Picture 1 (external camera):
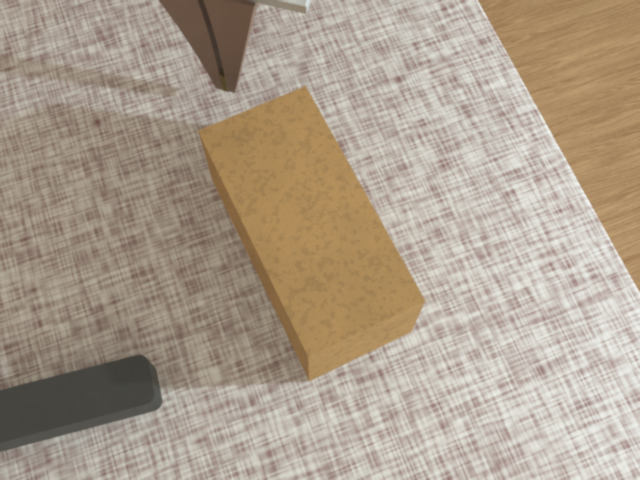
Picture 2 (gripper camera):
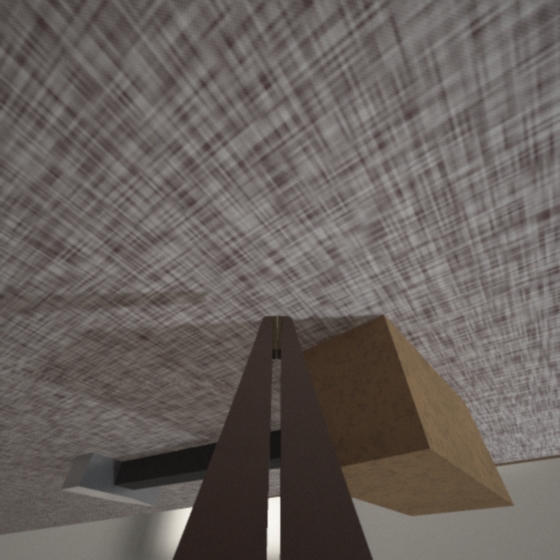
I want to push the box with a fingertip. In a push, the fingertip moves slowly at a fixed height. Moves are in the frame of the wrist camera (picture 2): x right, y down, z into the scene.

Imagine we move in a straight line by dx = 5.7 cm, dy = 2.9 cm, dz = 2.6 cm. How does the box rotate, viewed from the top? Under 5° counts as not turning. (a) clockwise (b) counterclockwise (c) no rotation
a
